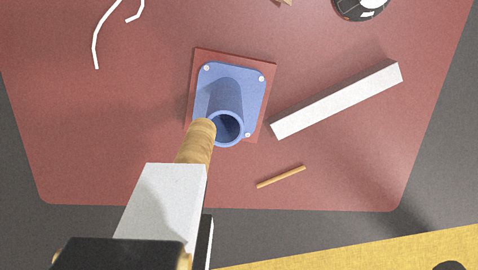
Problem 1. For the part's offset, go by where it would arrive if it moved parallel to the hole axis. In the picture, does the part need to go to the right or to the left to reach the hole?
It needs to go to the right.

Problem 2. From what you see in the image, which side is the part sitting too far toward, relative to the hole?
The left

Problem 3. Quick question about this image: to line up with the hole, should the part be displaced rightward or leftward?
It should be displaced rightward.

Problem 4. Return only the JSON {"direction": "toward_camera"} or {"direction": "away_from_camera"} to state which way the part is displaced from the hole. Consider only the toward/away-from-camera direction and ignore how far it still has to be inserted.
{"direction": "away_from_camera"}

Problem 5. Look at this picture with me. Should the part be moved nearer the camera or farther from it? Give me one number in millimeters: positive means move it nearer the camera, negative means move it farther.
+2.1 mm

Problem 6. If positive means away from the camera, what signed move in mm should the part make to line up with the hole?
-2.1 mm

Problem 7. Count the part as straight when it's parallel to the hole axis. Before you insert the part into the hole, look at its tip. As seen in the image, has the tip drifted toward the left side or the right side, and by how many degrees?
The right side, 3 degrees

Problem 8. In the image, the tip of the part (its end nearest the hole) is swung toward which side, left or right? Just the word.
right
